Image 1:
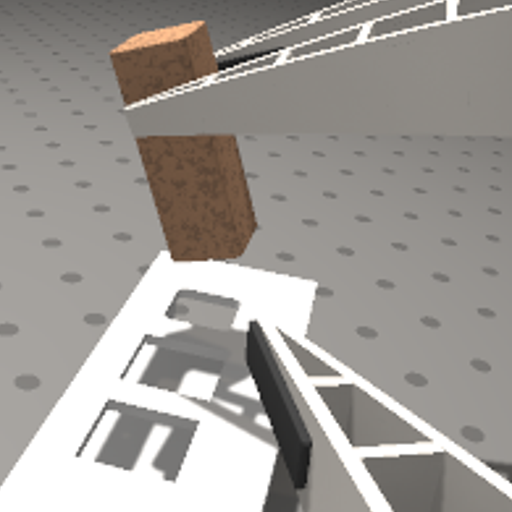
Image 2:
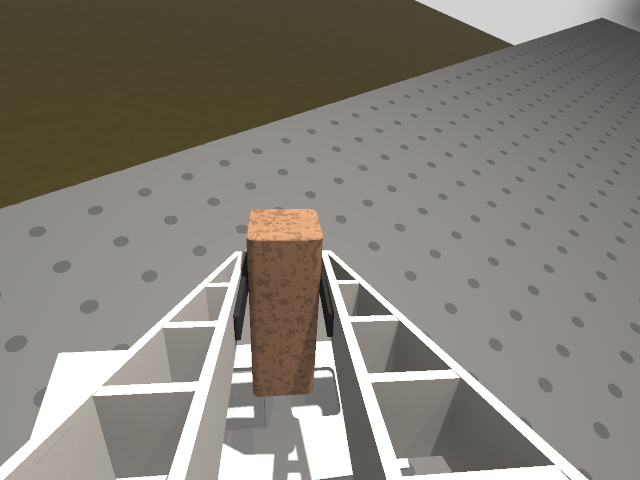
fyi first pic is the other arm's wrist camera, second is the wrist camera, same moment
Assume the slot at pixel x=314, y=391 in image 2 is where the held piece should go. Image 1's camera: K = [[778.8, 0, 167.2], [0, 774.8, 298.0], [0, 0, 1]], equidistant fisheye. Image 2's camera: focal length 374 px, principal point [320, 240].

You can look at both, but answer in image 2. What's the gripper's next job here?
Tilt the held piece's back end 13° to the right and 16° toward the viewer, pivoting on its bottom. Roll it 4° anticlockwise, as seen from its back end. Move the held piece 13.3 mm to the right and 11.0 mm away from the viewer. Then guide it straight in.
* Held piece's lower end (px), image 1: [215, 243]
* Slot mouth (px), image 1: [203, 308]
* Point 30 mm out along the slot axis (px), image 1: [215, 216]
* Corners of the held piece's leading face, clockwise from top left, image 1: [192, 229], [259, 223], [241, 258], [169, 264]
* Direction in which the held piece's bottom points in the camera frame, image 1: [0.26, 0.85, 0.46]
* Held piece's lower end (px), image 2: [282, 372]
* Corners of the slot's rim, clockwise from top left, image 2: [287, 369], [333, 366], [341, 414], [292, 419]
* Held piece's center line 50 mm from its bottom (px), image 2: [284, 242]
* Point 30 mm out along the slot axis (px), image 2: [329, 358]
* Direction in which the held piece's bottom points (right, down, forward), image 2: [-0.05, 0.88, 0.47]
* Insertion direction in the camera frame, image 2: [-0.19, 0.67, 0.72]
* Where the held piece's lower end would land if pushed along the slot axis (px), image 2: [273, 403]
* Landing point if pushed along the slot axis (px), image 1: [202, 339]
